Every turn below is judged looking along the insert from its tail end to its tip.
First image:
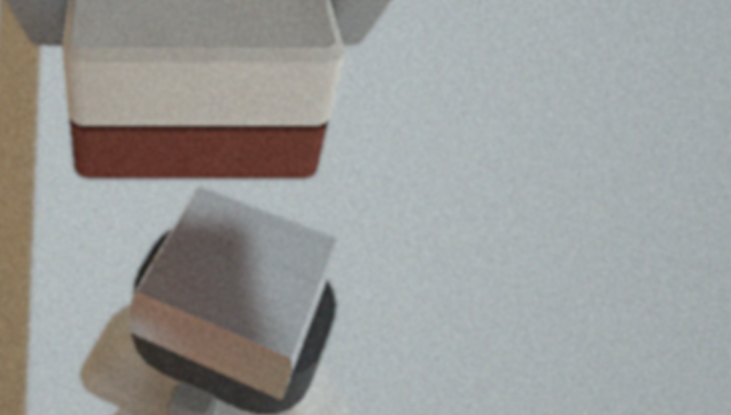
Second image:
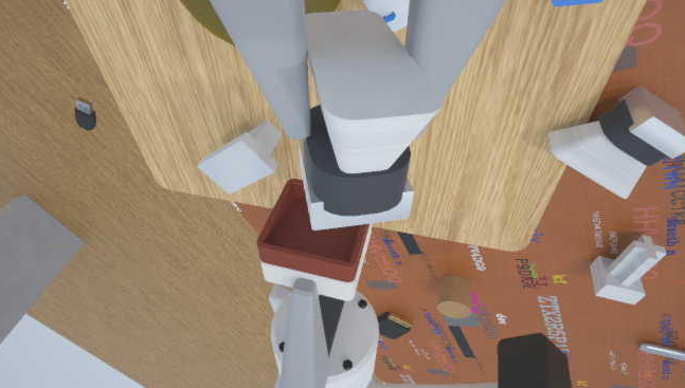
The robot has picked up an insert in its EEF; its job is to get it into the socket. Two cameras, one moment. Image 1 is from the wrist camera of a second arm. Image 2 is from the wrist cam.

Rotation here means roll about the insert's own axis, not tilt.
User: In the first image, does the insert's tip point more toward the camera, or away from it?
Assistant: toward
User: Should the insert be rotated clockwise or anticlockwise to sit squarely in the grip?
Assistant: clockwise
